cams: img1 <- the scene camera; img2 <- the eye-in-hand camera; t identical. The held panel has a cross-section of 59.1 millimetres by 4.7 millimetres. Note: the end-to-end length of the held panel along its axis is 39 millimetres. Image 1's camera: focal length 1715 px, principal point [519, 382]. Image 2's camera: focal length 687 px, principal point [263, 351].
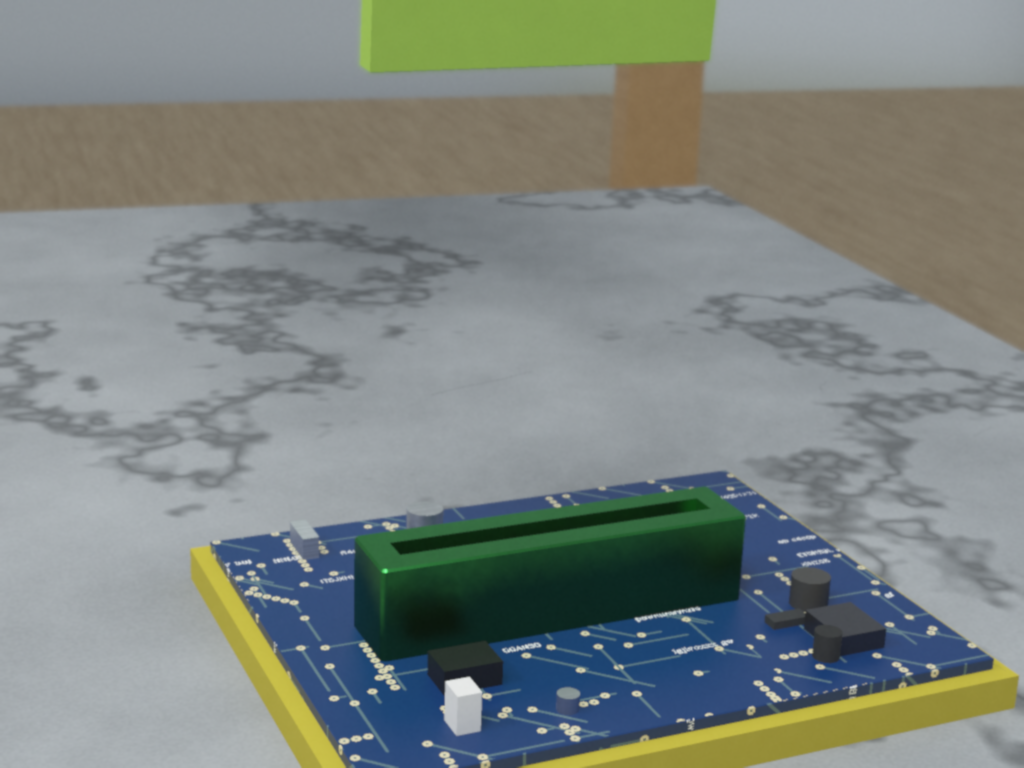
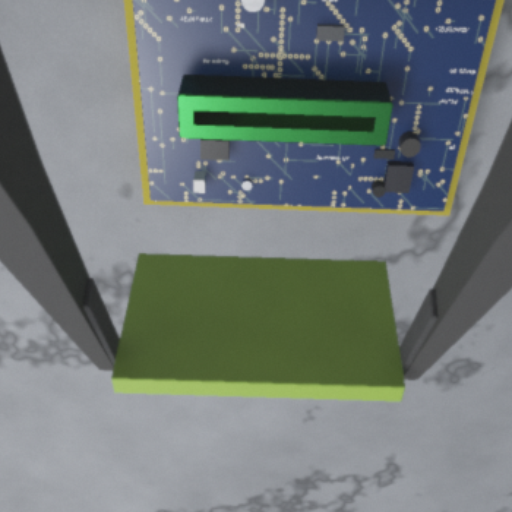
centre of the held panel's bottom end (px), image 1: [541, 63]
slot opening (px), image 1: [555, 525]
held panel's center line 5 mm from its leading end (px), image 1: [543, 32]
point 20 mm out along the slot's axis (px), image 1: [560, 418]
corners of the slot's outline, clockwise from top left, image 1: [389, 542], [696, 498], [710, 508], [400, 555]
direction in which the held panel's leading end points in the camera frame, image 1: [-0.07, 0.92, 0.39]
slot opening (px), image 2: [284, 121]
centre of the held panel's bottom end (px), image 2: [262, 264]
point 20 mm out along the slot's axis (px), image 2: [284, 150]
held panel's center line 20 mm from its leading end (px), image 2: [260, 323]
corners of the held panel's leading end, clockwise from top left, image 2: [138, 252], [385, 260], [382, 275], [140, 267]
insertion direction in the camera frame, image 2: [0.01, -0.69, 0.73]
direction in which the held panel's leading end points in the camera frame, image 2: [0.02, -0.74, 0.67]
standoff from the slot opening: 80.3 mm
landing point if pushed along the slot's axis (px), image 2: [266, 118]
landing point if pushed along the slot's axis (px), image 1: [522, 527]

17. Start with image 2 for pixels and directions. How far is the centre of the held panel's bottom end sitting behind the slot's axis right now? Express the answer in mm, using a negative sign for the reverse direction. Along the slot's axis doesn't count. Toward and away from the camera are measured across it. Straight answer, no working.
-1.1

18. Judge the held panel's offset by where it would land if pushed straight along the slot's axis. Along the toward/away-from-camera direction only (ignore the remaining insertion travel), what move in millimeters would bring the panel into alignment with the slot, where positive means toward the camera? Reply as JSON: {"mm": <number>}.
{"mm": -1.1}

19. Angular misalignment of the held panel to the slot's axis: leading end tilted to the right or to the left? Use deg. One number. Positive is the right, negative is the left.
+0.3

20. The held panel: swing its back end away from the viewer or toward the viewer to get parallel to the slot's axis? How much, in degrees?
4.4 degrees toward

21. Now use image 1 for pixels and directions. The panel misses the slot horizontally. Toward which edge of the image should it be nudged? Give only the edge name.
right

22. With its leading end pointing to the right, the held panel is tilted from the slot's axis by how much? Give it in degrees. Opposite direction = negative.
-1.8

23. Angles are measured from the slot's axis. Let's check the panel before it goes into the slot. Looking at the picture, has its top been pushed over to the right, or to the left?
Right
